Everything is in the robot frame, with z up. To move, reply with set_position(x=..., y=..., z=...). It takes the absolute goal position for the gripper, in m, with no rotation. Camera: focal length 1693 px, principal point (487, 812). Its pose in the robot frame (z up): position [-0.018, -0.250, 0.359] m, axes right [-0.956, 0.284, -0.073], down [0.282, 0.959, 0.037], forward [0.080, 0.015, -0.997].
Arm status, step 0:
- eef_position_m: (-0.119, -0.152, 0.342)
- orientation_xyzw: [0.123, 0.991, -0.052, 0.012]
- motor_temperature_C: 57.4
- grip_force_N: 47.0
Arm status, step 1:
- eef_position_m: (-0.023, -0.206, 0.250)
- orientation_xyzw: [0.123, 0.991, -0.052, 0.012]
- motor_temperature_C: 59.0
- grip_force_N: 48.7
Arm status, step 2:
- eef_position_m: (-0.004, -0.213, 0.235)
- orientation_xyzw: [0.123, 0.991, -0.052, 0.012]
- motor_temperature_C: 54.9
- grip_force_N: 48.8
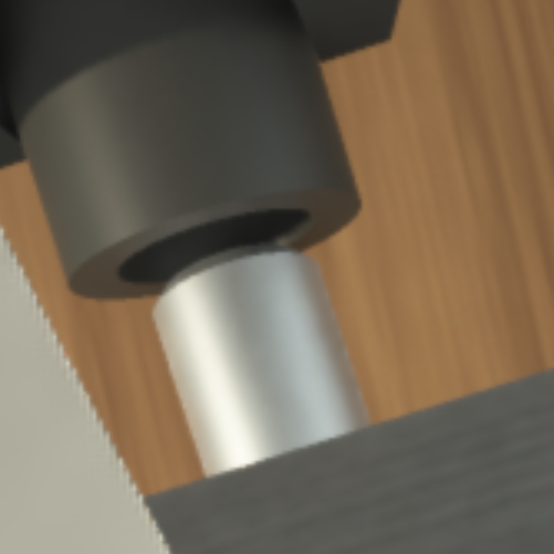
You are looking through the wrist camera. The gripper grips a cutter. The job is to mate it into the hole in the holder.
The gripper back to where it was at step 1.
set_position(x=-0.023, y=-0.206, z=0.250)
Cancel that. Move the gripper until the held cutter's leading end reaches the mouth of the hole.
set_position(x=-0.004, y=-0.214, z=0.238)
